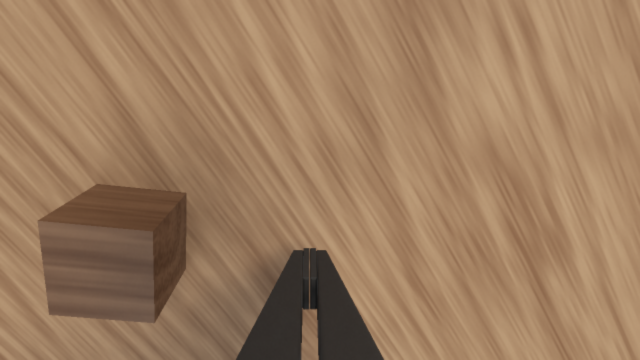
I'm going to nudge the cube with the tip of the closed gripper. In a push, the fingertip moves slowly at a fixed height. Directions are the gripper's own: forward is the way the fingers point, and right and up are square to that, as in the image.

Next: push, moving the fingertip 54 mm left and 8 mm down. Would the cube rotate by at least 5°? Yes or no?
Yes
